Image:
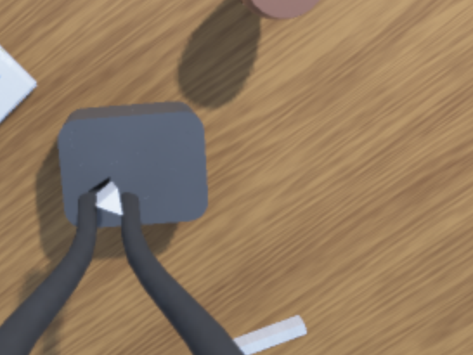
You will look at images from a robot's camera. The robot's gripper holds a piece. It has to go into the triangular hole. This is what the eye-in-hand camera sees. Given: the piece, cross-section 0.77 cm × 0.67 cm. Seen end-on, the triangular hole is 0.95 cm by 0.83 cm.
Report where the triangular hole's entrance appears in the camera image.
[103, 190]
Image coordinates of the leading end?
[107, 193]
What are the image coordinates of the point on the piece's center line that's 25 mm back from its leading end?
[111, 201]
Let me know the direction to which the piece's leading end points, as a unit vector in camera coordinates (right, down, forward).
[-0.04, 0.01, 1.00]
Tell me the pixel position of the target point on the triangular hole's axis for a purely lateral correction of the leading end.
[102, 199]
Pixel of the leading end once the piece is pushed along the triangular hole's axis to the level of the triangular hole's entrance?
[107, 185]
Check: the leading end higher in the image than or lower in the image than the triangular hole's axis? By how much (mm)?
higher, 2 mm
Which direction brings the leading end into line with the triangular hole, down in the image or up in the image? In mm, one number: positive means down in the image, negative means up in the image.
+2
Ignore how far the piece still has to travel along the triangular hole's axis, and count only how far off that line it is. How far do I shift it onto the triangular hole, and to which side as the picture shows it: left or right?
2 mm to the left
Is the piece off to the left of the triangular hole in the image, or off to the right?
It's off to the right.
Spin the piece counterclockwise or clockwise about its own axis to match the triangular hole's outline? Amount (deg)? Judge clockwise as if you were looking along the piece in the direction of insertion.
clockwise, 6 degrees
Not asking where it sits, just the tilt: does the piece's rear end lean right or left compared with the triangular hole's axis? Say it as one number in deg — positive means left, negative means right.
-4
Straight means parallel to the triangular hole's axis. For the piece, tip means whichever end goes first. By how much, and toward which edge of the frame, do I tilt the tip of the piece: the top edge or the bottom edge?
10° toward the top edge
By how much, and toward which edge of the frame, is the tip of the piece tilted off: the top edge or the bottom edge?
10° toward the bottom edge
